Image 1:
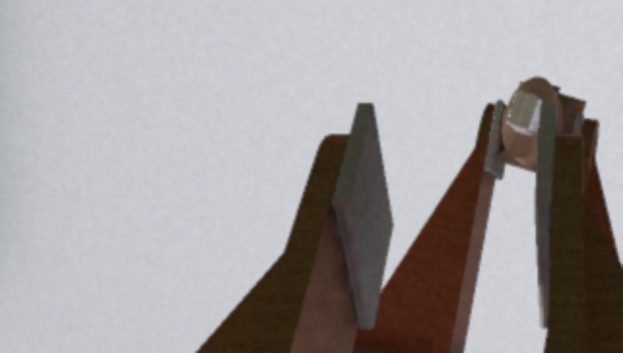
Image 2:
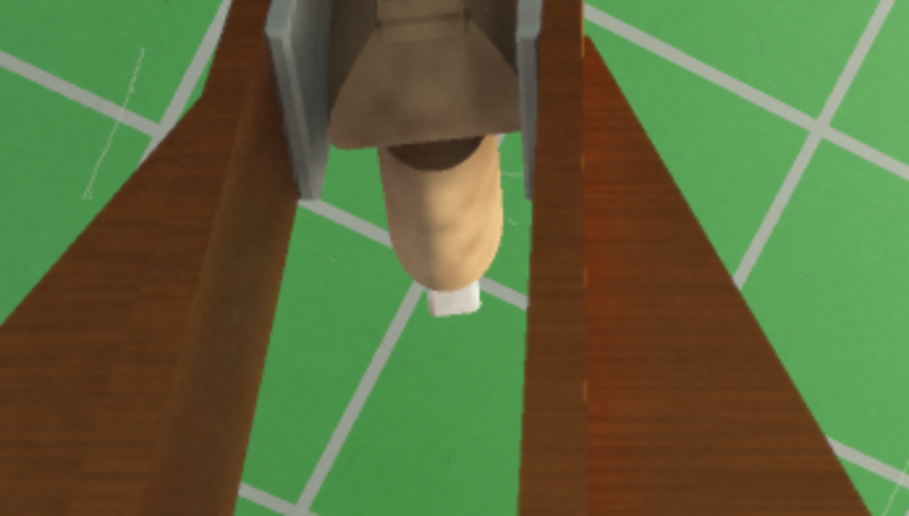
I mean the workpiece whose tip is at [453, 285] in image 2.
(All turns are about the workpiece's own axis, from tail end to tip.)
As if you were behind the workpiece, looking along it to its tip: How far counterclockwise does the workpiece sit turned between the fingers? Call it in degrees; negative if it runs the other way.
8
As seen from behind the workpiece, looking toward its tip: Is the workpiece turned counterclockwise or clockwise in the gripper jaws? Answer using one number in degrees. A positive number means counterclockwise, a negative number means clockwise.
8
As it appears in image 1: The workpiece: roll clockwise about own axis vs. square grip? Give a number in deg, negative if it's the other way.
8
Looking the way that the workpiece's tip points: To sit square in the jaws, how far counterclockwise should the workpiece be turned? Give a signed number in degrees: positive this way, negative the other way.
-8
